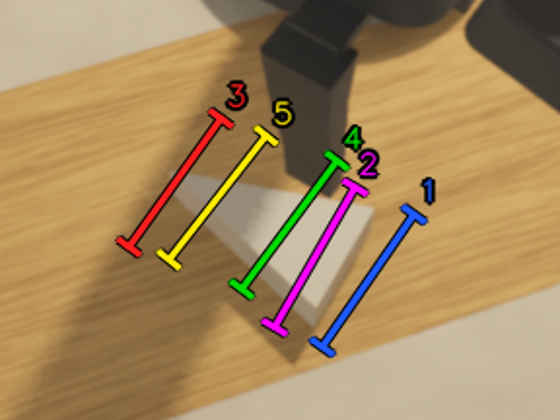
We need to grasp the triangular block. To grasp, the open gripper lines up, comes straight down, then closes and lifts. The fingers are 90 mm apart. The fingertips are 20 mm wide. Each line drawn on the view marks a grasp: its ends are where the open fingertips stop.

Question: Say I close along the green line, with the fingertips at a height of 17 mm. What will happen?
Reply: It's held firmly, and lifts cleanly.
